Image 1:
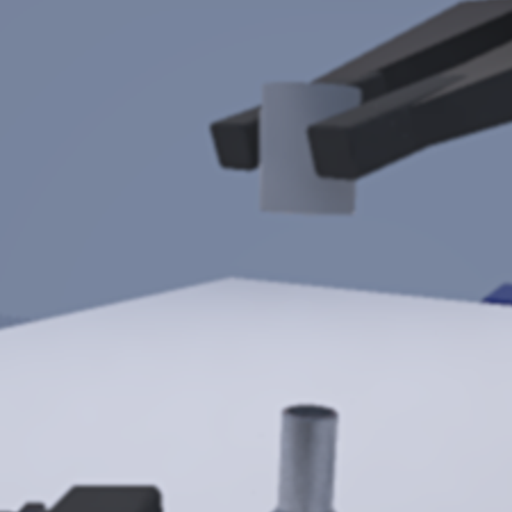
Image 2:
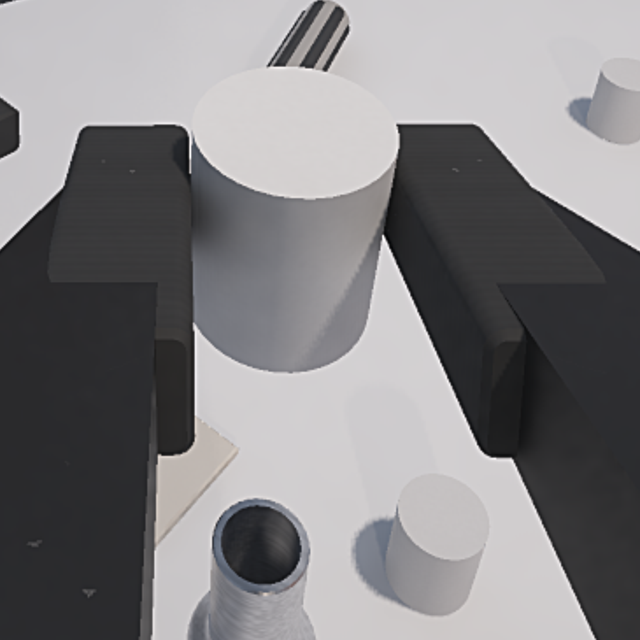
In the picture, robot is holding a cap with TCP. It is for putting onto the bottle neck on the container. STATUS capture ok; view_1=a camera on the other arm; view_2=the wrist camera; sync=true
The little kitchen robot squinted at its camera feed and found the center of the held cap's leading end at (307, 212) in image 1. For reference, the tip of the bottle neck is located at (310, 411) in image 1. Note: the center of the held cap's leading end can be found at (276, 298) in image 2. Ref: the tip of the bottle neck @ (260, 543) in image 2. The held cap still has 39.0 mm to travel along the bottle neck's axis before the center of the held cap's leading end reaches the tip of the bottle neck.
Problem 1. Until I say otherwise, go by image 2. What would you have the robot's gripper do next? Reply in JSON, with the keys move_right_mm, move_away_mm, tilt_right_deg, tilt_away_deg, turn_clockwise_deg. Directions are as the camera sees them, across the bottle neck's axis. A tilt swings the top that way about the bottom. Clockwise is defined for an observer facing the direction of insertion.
{"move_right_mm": 0.6, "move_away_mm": -3.3, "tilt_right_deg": -1, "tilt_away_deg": 0, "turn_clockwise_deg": 0}
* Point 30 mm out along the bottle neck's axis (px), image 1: (317, 260)
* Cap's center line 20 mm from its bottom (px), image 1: (310, 99)
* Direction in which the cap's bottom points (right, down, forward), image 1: [-0.05, 0.97, 0.24]
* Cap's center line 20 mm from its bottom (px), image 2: (292, 144)
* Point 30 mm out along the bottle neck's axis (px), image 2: (275, 384)
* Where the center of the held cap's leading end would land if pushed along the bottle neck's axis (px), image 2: (258, 516)
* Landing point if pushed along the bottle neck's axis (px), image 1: (297, 413)
